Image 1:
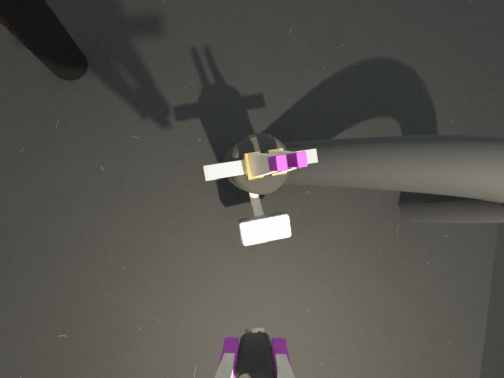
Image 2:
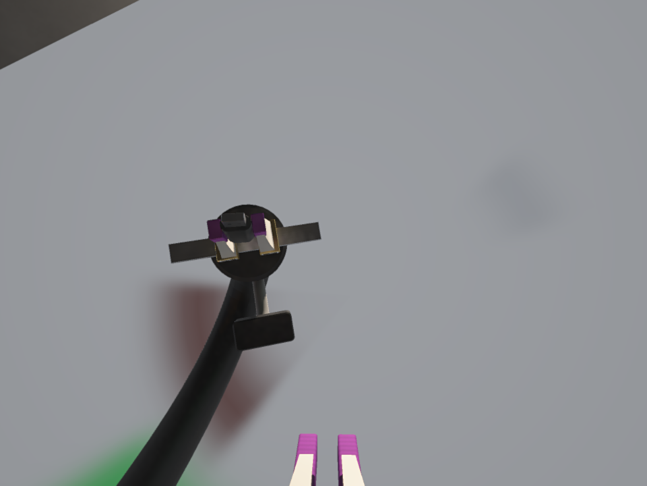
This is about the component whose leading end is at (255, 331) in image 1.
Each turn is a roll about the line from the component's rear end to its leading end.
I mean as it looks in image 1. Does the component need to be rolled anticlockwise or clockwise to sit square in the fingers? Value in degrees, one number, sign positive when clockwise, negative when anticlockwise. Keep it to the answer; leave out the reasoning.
5

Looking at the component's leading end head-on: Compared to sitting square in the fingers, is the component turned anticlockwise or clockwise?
Clockwise

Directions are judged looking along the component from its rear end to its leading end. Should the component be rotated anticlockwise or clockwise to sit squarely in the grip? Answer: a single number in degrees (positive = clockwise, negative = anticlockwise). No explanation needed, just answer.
5
